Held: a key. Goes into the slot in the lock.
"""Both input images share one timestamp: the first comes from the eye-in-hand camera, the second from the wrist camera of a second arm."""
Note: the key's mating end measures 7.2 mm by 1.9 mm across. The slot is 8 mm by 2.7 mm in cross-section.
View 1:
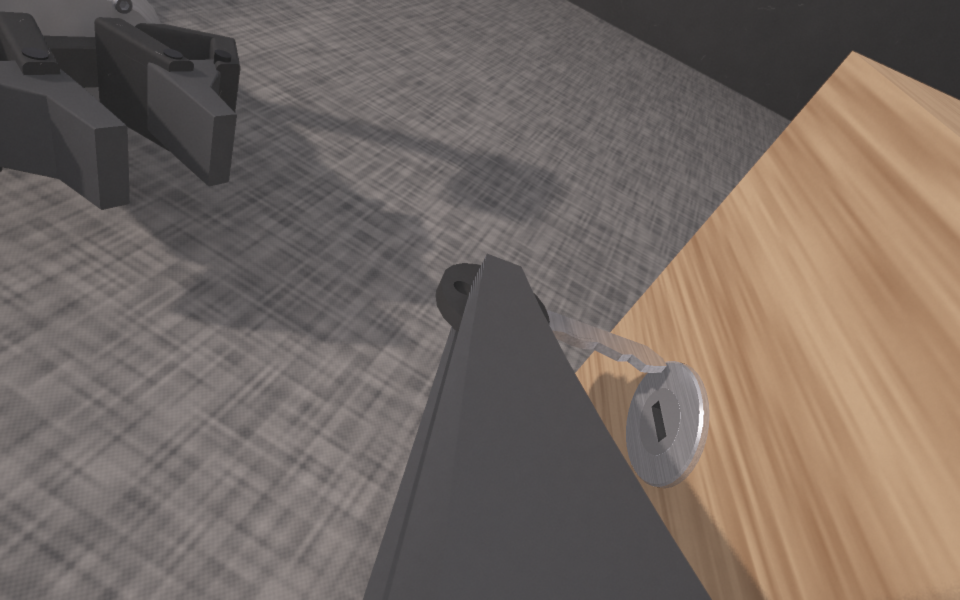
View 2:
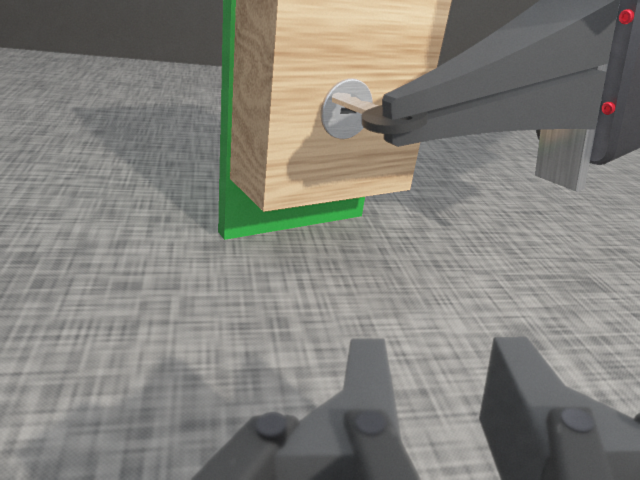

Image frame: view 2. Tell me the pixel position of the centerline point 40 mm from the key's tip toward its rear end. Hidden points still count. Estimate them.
(400, 120)
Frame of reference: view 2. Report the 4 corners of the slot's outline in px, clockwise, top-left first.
(340, 107), (357, 106), (356, 113), (339, 114)
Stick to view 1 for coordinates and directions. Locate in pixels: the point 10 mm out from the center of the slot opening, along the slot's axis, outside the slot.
(613, 409)
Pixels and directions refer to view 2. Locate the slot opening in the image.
(348, 110)
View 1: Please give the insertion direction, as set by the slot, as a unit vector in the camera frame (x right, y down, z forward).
[0.94, 0.28, 0.18]
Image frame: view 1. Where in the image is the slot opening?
(658, 421)
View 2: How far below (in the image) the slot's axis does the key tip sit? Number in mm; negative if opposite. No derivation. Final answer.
-2.8
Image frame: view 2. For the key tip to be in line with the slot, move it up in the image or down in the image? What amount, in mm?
Down, 2.8 mm
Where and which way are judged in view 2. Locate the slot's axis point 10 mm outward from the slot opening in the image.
(362, 117)
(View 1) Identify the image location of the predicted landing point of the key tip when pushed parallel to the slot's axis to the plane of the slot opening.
(670, 367)
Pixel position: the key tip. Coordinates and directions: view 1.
(662, 365)
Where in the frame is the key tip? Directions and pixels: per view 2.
(335, 95)
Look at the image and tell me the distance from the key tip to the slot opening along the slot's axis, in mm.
1.9 mm
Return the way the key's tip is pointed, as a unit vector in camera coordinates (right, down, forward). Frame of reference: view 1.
[0.92, 0.33, 0.22]
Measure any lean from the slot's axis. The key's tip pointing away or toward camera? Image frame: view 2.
away
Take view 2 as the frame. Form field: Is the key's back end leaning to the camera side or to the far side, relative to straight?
The back end leans 2.0° to the camera side.
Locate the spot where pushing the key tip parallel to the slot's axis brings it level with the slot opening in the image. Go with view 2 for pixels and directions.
(333, 94)
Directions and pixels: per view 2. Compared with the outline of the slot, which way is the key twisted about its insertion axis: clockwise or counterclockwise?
It's twisted counterclockwise.
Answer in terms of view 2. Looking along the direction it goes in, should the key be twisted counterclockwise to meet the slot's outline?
No.
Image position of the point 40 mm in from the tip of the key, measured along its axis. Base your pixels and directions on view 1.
(477, 300)
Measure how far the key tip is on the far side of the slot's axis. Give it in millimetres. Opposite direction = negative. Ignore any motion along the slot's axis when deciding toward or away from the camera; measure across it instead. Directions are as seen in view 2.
-10.4
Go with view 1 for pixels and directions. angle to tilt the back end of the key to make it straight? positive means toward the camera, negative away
-2.5°
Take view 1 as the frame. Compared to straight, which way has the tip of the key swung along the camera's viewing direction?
Away from the camera
